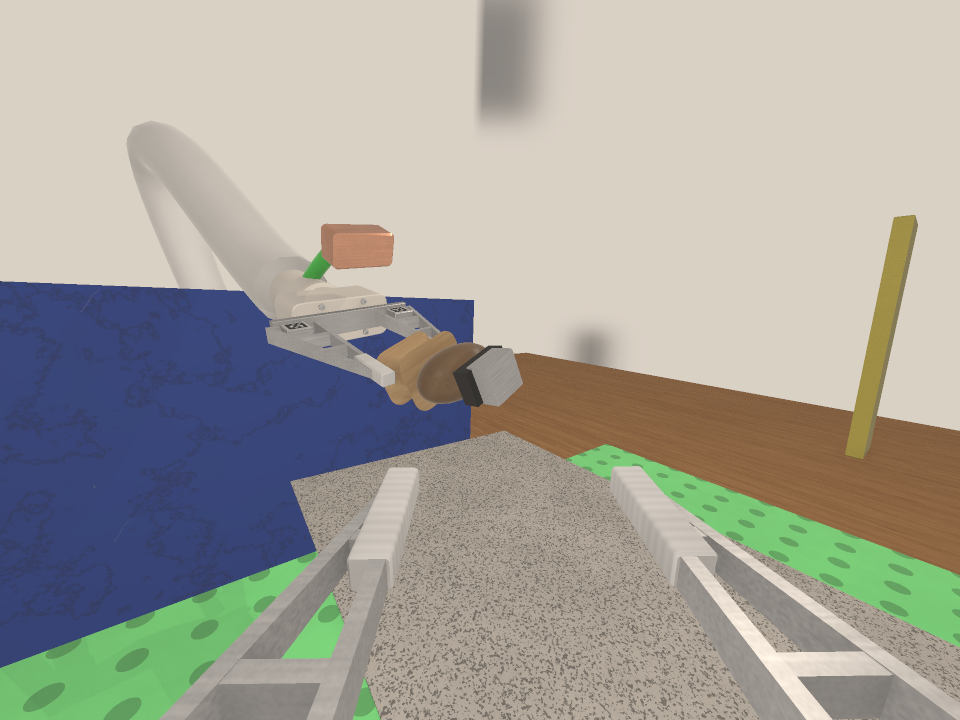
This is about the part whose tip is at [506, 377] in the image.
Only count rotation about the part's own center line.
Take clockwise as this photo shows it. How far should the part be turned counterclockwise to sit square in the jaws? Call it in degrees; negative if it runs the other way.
-16

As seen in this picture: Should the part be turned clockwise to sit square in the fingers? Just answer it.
Yes

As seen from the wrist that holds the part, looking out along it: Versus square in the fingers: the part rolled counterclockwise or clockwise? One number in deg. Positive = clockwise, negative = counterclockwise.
16
